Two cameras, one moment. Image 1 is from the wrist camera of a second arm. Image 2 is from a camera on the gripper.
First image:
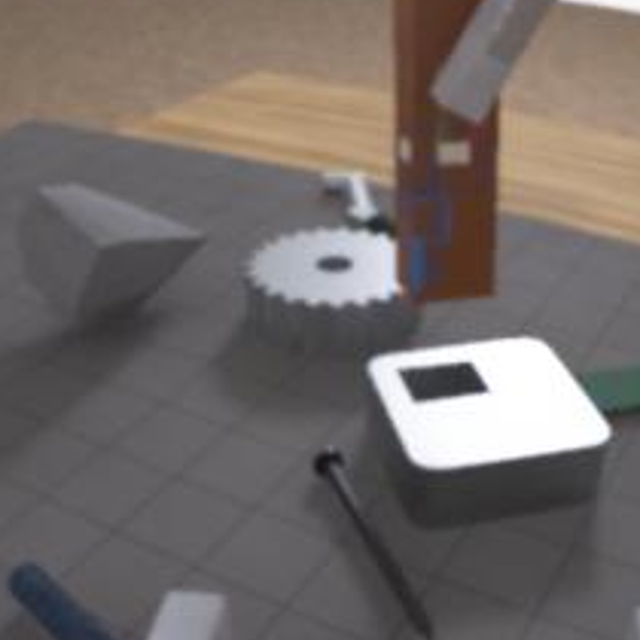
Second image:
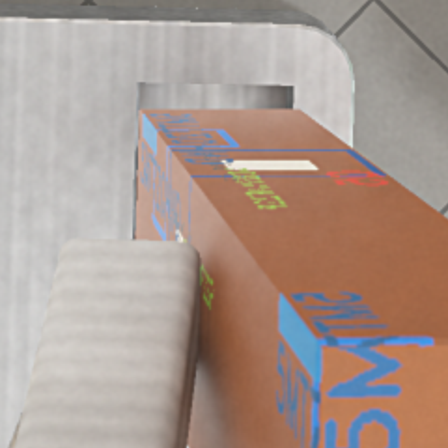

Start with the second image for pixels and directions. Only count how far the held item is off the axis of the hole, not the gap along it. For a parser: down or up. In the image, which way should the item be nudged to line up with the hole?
down
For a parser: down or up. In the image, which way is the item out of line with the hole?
up
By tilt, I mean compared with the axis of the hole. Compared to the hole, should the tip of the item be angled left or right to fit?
Right.
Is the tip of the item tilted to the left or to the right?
The tip is tilted to the left.
